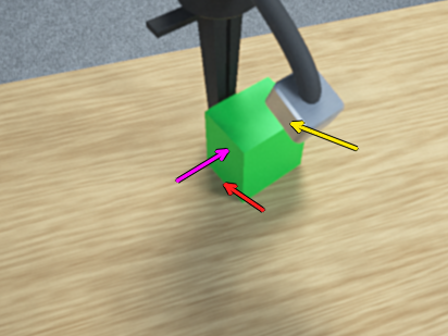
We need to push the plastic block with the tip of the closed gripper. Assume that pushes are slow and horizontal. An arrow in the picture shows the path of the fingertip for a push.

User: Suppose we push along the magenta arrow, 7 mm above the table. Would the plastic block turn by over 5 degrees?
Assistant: Yes.
